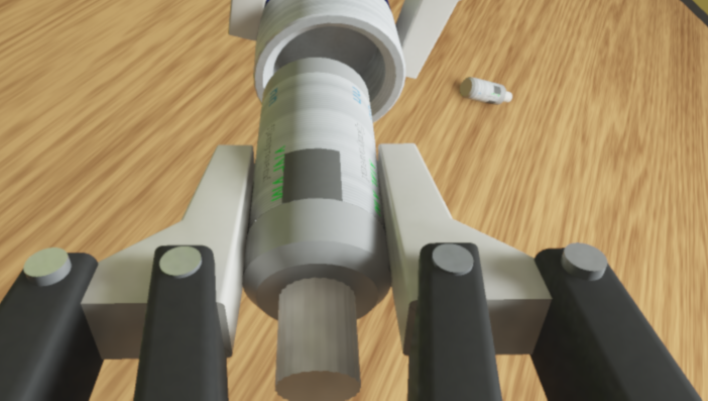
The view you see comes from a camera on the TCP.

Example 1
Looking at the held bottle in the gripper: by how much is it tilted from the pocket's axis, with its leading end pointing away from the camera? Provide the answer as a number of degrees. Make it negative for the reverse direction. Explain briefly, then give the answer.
If it were straight, the held bottle would be seen about 39° from end-on
It's seen about 38° from end-on
Its rear end leans 39 - 38 = 1° towards the camera, so its leading end points away from the camera
Final answer: 1

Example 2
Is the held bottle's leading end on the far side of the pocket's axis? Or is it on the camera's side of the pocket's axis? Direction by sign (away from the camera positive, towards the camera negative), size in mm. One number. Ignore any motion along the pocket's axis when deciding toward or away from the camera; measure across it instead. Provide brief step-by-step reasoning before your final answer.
Leading end at x=315, y=96, pocket at x=329, y=81
Gap along the axis ≈ 5.8 mm
Pushed straight in, it lands at x=314, y=78
Its miss has a component of 4.6 px towards the camera
Scale that way ≈ 3.93 px/mm
Offset = 4.6 / 3.93 = 1.2 mm
Final answer: -1.2

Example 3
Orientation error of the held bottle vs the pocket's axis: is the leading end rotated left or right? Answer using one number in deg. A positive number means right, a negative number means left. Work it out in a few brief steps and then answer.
Leading end at x=315, y=96
50 mm back along its center line: x=317, y=337
If it were straight, that would be at x=330, y=341
The difference has a component of 12.4 px left
At about 7.78 px/mm, that's 12.4 / 7.78 = 1.6 mm
Its rear end leans asin(1.6 / 50) = 2° that way, so its leading end points right
Final answer: 2
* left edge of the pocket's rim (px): x=273, y=86
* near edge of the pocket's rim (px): x=326, y=32
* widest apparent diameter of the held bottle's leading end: 84 px
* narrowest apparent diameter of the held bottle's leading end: 67 px
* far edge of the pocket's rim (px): x=332, y=124
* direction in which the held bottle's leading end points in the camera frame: [-0.01, -0.70, 0.71]
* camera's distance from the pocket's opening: 10.8 cm
